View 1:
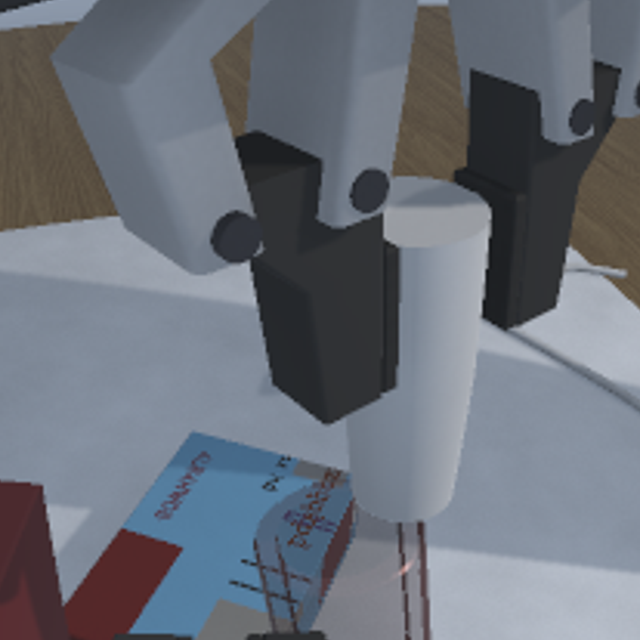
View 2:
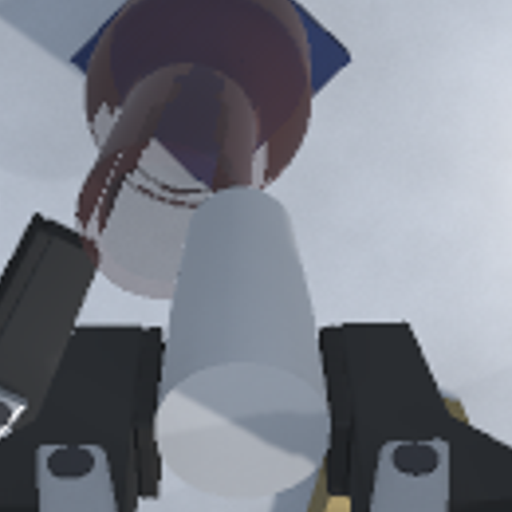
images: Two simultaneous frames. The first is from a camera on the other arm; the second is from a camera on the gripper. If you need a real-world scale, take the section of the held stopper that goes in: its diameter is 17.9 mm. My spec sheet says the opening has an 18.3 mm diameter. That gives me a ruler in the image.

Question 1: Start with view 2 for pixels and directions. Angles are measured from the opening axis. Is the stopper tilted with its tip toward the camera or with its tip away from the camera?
It's tilted 5° with its tip toward the camera.
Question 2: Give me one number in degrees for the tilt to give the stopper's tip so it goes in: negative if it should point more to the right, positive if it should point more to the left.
-4°
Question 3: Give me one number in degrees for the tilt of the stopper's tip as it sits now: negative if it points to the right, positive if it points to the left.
+4°
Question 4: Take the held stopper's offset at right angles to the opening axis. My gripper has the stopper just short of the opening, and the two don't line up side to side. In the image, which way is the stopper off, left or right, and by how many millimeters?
Right, 11.6 mm
